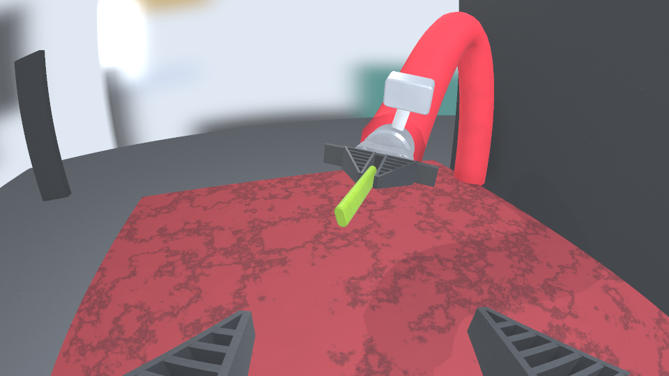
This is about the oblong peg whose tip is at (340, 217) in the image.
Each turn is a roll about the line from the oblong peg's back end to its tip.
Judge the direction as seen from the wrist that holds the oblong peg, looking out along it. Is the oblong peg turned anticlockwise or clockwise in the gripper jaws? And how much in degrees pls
Clockwise, 22°
